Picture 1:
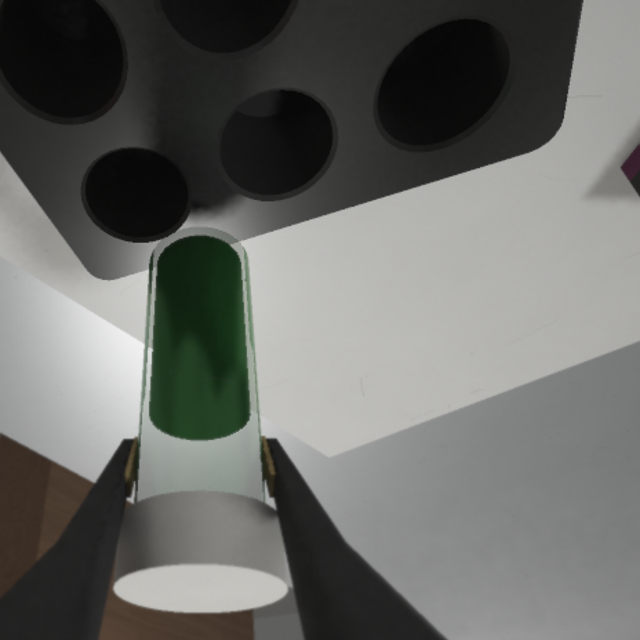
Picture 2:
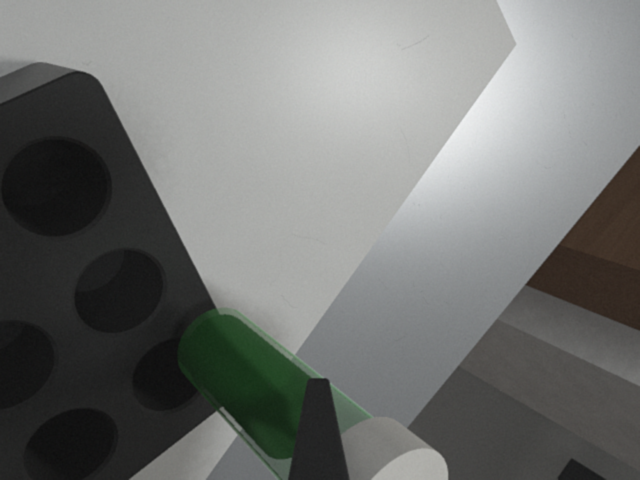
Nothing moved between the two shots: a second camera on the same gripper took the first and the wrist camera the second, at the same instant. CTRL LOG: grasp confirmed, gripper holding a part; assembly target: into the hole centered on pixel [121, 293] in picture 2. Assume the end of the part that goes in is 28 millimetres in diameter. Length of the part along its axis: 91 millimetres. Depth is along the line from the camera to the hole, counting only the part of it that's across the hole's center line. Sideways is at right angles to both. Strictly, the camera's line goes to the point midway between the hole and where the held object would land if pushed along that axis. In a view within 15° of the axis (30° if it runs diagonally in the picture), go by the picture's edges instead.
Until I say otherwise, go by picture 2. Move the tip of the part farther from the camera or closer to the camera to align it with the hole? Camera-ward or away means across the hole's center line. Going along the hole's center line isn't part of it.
closer
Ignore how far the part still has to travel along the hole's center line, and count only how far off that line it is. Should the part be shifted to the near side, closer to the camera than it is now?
Yes
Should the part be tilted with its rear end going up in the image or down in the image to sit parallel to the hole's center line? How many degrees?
0°
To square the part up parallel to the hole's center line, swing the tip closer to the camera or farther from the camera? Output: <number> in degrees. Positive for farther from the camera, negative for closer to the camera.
0
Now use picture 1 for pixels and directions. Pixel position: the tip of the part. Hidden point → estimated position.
[199, 264]
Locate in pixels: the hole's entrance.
[275, 149]
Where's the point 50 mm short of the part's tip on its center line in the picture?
[199, 413]
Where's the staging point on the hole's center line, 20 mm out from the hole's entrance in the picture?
[282, 198]
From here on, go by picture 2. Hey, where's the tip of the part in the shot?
[214, 344]
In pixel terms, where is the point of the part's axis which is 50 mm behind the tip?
[295, 420]
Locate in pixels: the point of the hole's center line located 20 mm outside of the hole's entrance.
[143, 316]
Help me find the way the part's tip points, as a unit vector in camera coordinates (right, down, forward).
[-0.59, -0.29, 0.76]
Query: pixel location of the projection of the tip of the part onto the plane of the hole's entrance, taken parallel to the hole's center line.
[194, 325]
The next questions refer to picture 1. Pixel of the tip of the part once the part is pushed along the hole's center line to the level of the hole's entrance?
[198, 226]
